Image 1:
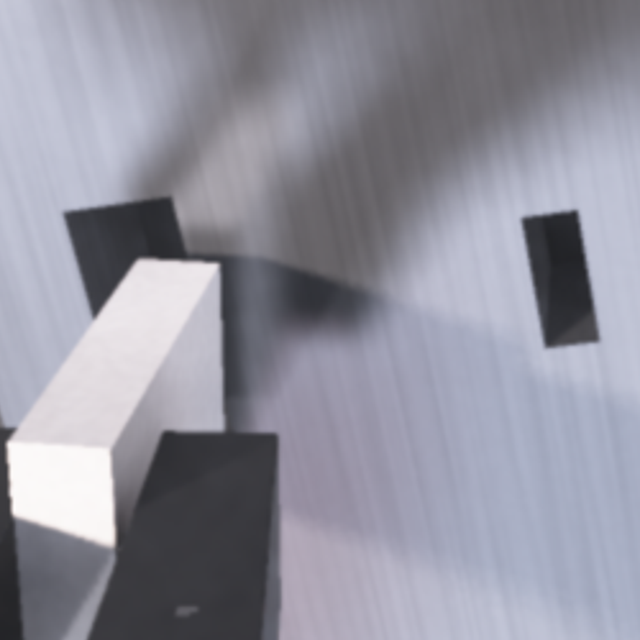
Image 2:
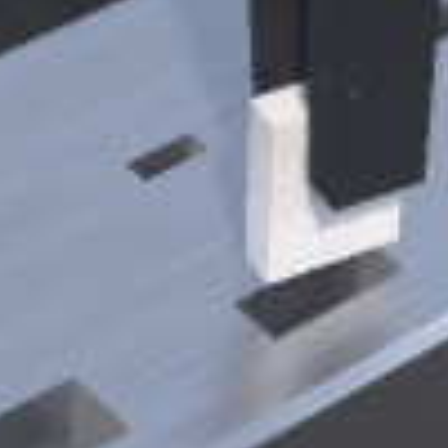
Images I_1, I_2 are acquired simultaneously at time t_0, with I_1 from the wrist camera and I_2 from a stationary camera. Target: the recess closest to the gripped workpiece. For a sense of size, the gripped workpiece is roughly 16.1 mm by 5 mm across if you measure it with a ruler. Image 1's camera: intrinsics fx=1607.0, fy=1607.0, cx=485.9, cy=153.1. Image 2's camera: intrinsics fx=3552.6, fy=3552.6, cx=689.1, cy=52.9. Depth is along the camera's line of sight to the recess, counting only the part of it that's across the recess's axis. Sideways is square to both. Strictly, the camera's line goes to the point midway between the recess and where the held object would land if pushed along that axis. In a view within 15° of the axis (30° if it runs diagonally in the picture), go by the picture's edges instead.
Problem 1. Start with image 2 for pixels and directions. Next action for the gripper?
Roll the gripped workpiece 12° counterclockwise, as seen from its tail end. Move the gripped workpiece 3.1 mm towards the camera. Then guide it straight in.
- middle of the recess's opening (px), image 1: [152, 334]
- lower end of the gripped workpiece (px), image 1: [183, 379]
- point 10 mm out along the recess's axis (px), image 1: [107, 412]
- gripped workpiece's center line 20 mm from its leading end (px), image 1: [85, 559]
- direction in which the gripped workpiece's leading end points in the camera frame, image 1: [0.07, -0.33, 0.94]
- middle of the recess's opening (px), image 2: [319, 286]
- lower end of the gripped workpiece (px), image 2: [322, 247]
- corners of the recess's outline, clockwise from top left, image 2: [233, 303], [362, 234], [404, 270], [275, 340]
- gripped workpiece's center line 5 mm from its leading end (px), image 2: [323, 214]
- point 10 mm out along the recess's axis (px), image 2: [325, 218]
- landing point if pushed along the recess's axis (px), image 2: [320, 267]
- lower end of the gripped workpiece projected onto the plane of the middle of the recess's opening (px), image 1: [194, 357]
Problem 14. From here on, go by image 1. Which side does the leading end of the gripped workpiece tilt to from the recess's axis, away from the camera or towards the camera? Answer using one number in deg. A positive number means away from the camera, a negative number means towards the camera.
1
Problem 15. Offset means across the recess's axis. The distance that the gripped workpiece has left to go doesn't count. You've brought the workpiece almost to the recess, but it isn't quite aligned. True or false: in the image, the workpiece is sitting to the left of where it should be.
False
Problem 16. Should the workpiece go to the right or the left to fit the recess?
It should go to the left.
